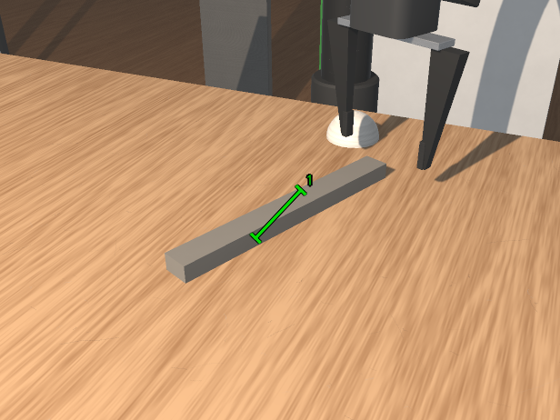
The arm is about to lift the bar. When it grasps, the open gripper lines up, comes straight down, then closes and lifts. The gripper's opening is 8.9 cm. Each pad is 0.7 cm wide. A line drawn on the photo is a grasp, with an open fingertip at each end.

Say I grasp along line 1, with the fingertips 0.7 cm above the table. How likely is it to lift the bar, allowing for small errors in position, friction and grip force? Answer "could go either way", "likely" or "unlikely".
unlikely
